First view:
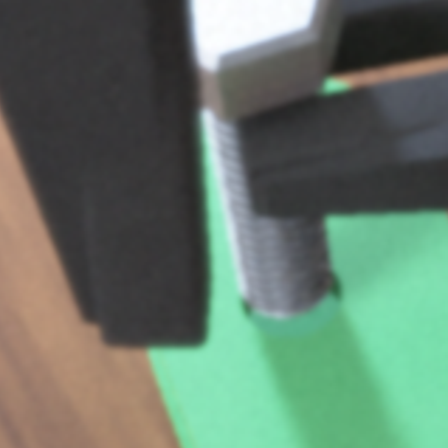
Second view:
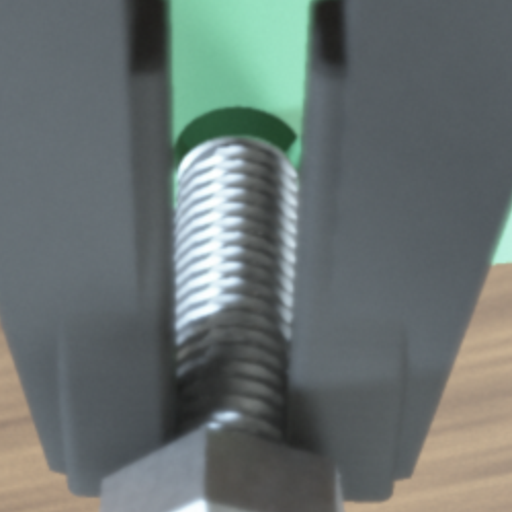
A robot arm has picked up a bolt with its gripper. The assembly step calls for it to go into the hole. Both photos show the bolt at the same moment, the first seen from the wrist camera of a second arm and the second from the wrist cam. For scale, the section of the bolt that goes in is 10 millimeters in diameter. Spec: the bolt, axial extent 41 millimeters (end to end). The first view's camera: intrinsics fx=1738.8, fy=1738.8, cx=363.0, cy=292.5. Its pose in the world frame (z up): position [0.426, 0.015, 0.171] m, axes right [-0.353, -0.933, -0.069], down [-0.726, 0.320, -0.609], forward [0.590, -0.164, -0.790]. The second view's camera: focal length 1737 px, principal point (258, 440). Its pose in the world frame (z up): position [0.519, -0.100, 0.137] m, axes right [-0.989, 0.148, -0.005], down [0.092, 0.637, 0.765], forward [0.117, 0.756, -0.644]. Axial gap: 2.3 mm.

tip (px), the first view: (287, 282)
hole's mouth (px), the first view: (291, 295)
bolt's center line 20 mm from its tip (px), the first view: (264, 151)
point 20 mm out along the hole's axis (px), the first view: (270, 167)
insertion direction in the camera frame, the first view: [0.07, 0.61, 0.79]
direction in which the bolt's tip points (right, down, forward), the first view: [0.07, 0.61, 0.79]
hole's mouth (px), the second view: (238, 158)
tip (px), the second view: (237, 179)
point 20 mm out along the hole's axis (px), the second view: (234, 339)
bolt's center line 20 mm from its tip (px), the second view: (232, 364)
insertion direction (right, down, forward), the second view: [0.01, -0.77, 0.64]
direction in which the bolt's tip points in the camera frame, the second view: [0.01, -0.77, 0.64]
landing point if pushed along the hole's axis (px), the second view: (238, 160)
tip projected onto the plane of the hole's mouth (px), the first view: (289, 296)
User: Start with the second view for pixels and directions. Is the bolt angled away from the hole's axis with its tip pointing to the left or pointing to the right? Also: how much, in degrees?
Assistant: right, 0.3°
